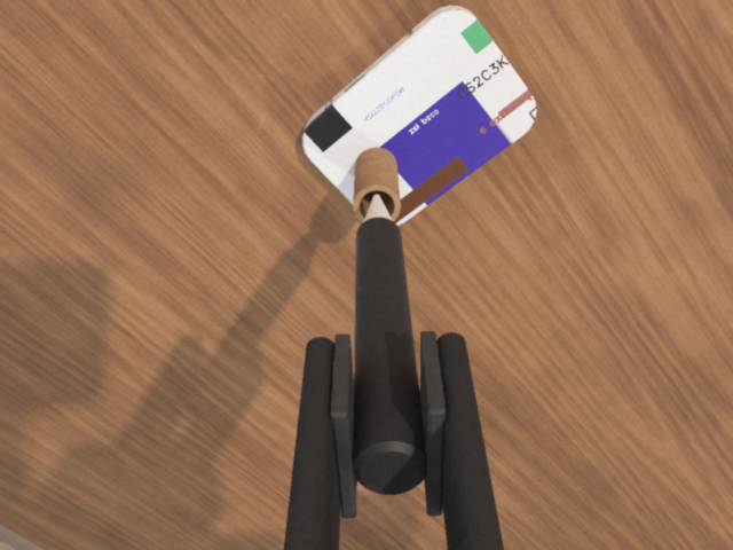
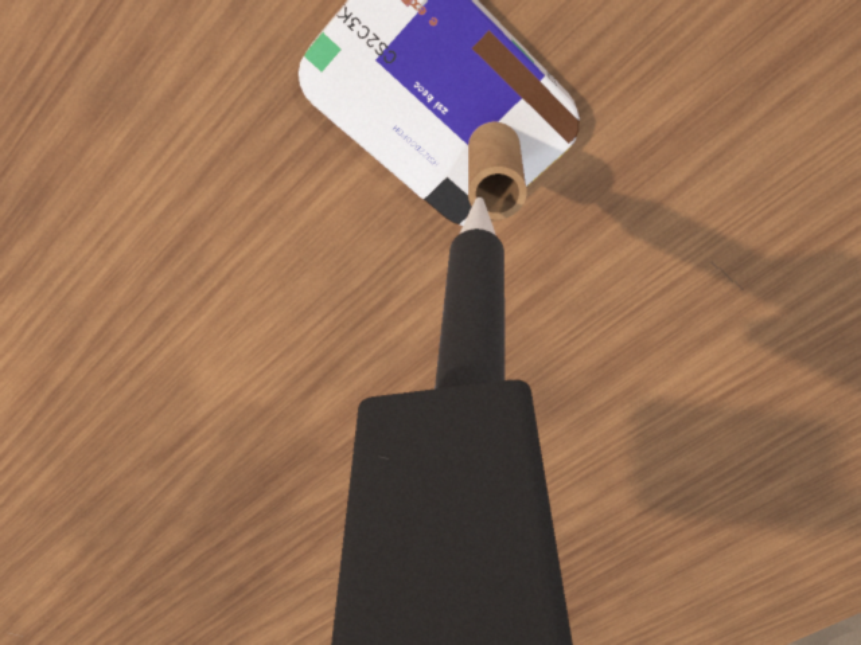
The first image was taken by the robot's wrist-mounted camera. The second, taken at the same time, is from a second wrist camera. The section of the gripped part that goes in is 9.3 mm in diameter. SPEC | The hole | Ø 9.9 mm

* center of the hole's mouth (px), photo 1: (376, 206)
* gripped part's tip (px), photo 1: (376, 197)
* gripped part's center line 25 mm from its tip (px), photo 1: (378, 241)
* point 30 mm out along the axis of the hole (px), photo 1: (378, 264)
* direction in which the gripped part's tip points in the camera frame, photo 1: [-0.01, -0.51, 0.86]
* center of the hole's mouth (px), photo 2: (497, 193)
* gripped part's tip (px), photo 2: (479, 201)
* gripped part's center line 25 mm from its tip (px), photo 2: (476, 257)
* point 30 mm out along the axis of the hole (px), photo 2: (502, 261)
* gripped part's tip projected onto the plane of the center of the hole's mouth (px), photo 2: (479, 195)
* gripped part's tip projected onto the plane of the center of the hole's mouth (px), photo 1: (376, 193)

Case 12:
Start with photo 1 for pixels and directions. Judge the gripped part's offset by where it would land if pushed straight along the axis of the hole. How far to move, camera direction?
4.1 mm away from the camera.

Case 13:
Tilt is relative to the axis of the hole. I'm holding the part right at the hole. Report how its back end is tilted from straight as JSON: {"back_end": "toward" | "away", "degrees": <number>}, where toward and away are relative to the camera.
{"back_end": "toward", "degrees": 2}

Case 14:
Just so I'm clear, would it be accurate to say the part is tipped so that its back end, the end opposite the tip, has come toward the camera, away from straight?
Yes

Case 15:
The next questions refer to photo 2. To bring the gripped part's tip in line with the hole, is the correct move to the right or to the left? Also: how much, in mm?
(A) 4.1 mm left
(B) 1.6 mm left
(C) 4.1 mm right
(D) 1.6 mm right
C

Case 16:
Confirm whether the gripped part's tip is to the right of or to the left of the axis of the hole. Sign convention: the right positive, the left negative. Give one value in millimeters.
-4.1
